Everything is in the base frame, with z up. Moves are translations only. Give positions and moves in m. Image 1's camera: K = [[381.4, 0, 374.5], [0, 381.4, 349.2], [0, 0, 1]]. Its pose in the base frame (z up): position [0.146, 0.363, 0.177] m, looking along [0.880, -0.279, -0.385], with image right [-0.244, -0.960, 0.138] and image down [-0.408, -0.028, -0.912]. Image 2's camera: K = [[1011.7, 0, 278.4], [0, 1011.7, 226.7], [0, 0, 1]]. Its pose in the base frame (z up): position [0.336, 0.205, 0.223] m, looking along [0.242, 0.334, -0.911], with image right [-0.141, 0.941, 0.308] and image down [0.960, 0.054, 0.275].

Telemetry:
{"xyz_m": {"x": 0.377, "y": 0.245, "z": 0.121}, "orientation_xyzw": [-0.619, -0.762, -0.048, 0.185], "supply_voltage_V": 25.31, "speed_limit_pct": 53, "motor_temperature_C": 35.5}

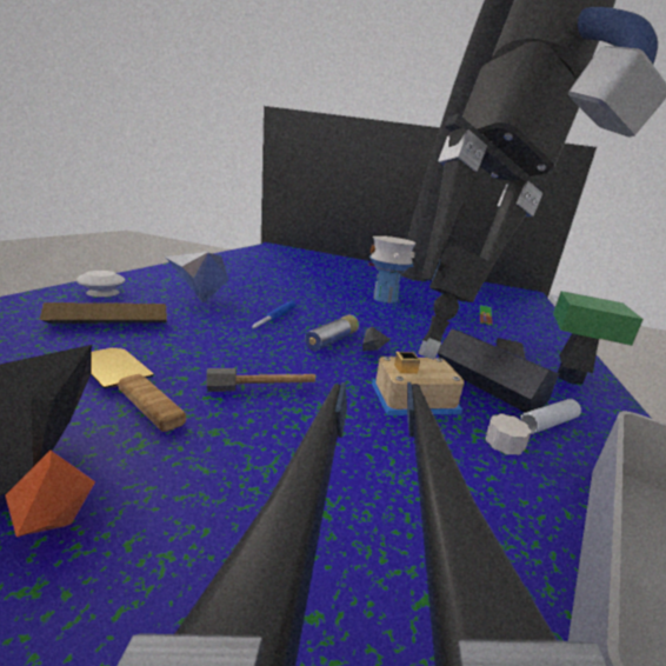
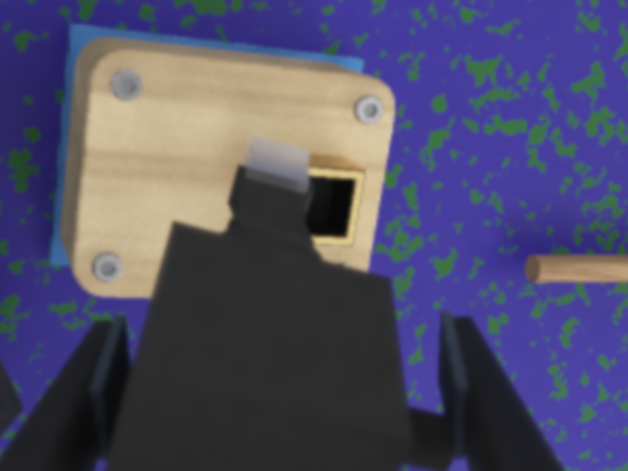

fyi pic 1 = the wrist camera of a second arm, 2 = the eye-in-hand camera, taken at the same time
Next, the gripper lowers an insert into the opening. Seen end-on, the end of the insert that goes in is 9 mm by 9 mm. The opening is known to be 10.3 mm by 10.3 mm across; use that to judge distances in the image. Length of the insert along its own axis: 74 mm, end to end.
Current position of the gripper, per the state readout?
{"x": 0.377, "y": 0.245, "z": 0.121}
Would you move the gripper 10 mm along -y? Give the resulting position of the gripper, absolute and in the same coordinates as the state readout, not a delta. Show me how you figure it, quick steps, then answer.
Now at {"x": 0.377, "y": 0.245, "z": 0.121}
Move by {"x": 0.000, "y": -0.010, "z": 0.000}
x: 0.377 + 0.000 = 0.377
y: 0.245 - 0.010 = 0.235
z: 0.121 + 0.000 = 0.121
=> {"x": 0.377, "y": 0.235, "z": 0.121}
